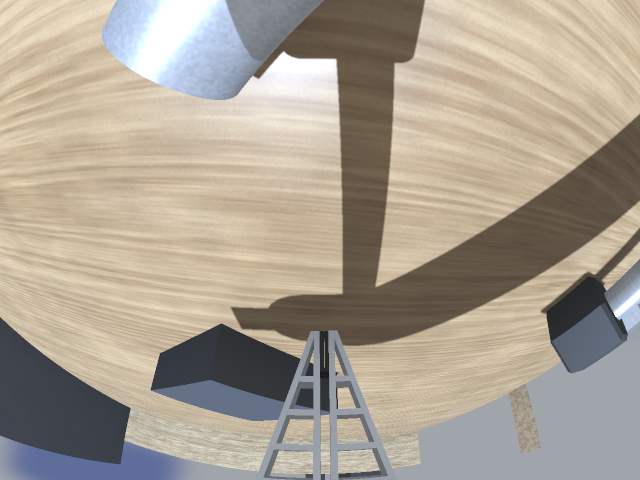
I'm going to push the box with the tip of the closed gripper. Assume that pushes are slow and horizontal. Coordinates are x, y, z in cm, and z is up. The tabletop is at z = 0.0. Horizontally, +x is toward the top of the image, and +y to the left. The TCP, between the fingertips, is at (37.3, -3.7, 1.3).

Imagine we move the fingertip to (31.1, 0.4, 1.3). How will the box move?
It slides along with almost no turn.

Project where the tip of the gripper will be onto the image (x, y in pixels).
(262, 372)

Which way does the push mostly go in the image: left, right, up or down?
left

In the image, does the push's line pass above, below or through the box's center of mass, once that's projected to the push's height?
Through it

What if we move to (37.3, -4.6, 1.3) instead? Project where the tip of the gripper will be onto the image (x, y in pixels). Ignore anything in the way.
(342, 335)

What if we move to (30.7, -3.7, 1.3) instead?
(322, 375)

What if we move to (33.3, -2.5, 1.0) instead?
(302, 359)
